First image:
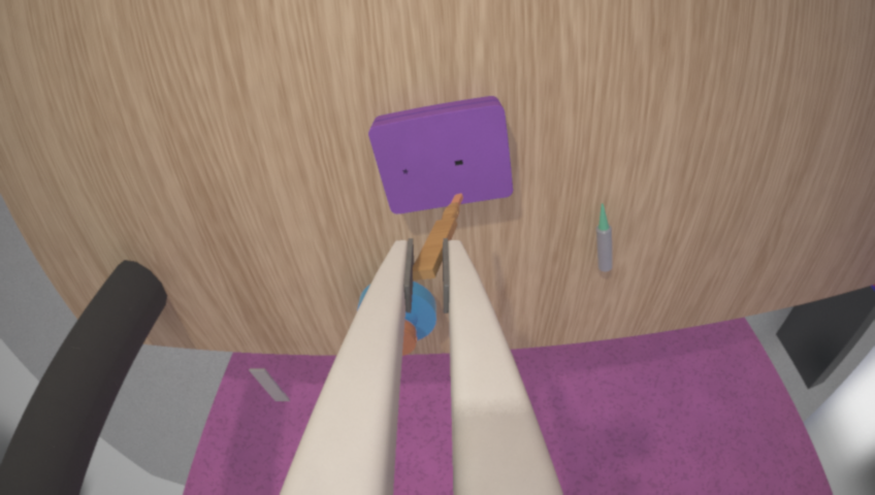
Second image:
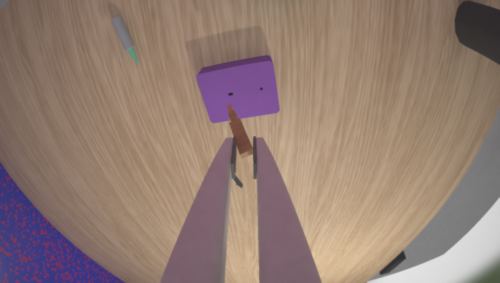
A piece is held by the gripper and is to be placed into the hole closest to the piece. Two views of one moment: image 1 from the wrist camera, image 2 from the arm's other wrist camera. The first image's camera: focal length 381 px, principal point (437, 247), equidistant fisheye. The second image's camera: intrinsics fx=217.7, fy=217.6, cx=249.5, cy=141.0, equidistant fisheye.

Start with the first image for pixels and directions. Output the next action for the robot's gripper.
Swing the piece's tail end 15 degrees to the right and 4 degrees away from the viewer, pivoting on its leading end. Roll it 9 degrees clockwise, as seen from its tail end. Shift the piece 1.2 mm to the right and 3.4 mm toward the viewer. Then push it straight in.
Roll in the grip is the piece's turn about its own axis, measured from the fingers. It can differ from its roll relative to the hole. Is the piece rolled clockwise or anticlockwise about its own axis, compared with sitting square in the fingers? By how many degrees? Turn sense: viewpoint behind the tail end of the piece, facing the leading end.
Can't tell exactly from this view: probably between 14 degrees anticlockwise and 54 degrees anticlockwise. A closer look or another angle would help.
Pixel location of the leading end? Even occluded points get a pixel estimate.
(460, 194)
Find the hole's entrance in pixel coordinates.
(458, 162)
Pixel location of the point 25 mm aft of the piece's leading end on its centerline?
(447, 221)
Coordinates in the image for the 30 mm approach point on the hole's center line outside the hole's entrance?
(462, 189)
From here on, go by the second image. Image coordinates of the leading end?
(228, 104)
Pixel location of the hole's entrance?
(230, 94)
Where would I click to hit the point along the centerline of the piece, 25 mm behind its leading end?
(234, 121)
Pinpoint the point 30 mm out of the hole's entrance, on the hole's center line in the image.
(227, 109)
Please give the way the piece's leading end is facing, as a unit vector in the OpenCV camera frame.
[-0.26, -0.61, 0.75]
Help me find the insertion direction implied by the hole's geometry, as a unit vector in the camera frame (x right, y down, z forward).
[0.00, -0.61, 0.79]
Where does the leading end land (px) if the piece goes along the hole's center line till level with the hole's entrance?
(231, 90)
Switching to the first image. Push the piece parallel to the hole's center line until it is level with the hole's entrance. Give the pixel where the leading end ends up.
(457, 168)
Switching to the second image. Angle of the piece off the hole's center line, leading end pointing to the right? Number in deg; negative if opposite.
-15
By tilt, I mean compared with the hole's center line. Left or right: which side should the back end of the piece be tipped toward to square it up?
Left
